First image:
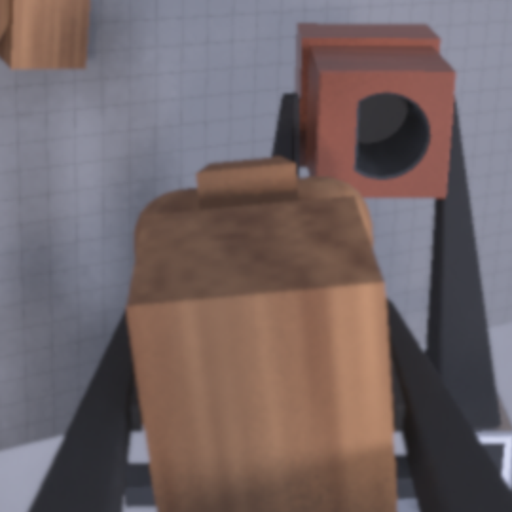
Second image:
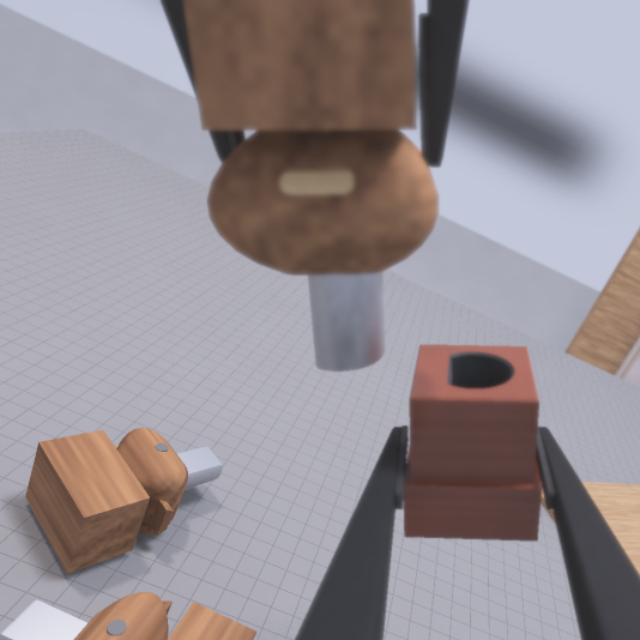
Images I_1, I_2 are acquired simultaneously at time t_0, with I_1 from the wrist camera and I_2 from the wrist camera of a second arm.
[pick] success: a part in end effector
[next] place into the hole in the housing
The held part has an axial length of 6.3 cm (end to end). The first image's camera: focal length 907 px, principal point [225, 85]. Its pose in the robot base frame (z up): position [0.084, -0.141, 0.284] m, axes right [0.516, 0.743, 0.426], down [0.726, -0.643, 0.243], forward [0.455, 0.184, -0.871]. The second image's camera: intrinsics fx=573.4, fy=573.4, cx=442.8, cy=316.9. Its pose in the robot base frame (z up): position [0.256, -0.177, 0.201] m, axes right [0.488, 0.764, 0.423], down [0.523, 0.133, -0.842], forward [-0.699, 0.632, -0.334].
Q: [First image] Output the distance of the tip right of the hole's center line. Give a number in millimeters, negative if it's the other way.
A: -26

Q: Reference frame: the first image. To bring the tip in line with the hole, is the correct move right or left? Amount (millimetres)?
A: right, 26 mm

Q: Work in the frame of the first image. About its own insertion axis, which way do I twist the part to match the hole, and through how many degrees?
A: Clockwise, through 6 degrees.

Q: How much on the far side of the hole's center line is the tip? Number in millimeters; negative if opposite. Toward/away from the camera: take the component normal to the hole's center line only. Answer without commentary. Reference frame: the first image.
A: +4

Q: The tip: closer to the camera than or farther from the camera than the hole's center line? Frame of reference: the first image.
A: farther

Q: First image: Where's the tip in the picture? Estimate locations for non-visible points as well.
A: [251, 211]

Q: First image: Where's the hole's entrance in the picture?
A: [384, 136]

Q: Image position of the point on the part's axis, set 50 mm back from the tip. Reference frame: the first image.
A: [265, 381]

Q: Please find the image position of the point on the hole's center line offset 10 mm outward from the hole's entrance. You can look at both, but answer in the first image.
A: [394, 156]

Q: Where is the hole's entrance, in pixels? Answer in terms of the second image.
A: [473, 369]

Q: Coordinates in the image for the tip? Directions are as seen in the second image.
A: [344, 353]

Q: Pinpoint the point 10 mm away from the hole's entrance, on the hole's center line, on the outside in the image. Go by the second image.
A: [474, 324]

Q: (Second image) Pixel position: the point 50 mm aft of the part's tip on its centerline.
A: [324, 59]

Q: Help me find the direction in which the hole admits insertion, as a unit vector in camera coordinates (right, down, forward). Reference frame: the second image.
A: [0.00, 0.93, 0.37]

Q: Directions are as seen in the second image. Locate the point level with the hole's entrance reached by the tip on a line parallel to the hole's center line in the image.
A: [347, 392]

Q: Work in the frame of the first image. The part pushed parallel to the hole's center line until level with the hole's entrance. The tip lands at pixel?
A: [250, 192]

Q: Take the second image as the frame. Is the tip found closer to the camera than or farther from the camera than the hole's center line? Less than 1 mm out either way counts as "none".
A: closer
